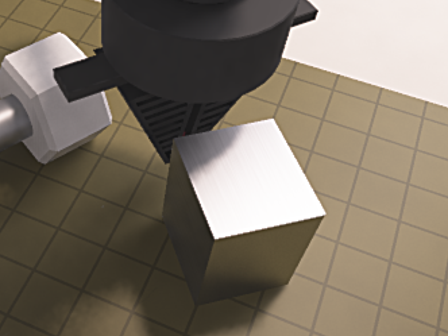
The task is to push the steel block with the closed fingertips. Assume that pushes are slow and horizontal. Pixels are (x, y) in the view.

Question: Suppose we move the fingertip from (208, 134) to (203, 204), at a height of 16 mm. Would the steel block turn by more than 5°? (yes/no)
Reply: yes
